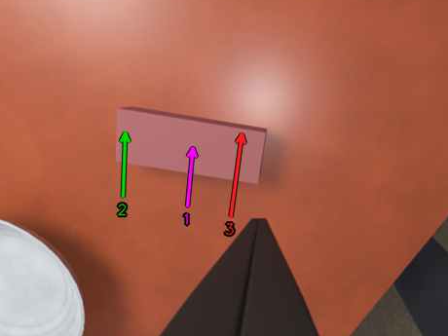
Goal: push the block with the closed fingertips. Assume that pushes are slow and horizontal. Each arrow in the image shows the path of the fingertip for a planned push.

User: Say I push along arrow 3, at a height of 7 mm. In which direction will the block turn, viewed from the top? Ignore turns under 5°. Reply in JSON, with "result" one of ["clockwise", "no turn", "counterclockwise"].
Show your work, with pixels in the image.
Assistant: The push goes from [231, 216] to [241, 134].
In the image, it goes mostly up.
The center of mass is at [193, 144].
The push's line passes right of the center of mass.
Pushing up, right of the center of mass, turns it counterclockwise.
Answer: {"result": "counterclockwise"}
